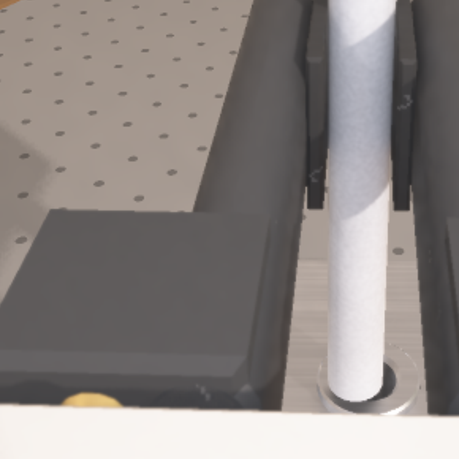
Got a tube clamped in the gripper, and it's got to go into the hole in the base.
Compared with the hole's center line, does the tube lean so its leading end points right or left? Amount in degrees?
0.0°

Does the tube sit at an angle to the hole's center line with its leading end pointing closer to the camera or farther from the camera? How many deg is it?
0.0°

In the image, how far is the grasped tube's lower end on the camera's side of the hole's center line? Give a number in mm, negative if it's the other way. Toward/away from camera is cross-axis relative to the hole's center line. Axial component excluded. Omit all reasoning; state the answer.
3
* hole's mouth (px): [368, 375]
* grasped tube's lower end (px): [355, 379]
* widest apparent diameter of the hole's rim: 56 px
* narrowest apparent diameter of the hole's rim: 42 px
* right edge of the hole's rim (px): [396, 376]
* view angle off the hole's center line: 44.0°
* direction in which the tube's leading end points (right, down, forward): [-0.01, 0.90, 0.43]
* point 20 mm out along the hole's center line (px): [371, 284]
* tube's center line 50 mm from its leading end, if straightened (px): [359, 124]
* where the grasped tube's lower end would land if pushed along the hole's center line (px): [355, 387]
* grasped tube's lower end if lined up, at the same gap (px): [368, 367]
